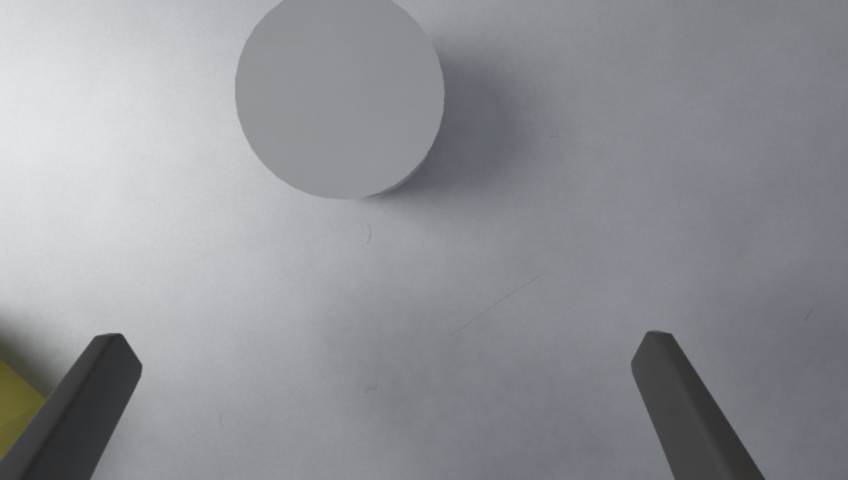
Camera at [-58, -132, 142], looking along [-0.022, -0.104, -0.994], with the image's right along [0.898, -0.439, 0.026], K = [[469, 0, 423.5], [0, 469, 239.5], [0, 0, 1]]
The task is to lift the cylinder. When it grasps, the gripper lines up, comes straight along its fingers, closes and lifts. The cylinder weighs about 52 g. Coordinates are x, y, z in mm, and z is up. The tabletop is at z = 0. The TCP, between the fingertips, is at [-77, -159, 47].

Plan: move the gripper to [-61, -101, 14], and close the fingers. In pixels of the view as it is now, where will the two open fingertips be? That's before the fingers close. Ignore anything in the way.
[148, 87] and [547, 91]

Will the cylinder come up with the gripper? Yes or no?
Yes

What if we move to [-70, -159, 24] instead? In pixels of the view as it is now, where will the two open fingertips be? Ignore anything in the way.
[213, 306] and [621, 305]
